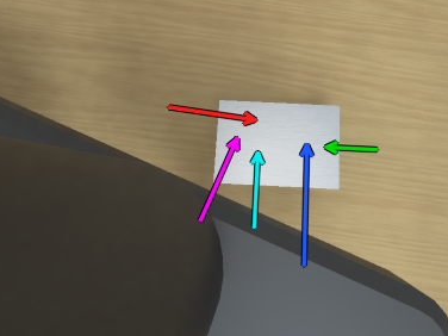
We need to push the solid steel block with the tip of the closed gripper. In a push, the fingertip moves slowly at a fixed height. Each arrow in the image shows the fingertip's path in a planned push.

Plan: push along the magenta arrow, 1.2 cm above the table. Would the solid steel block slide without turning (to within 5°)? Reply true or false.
false
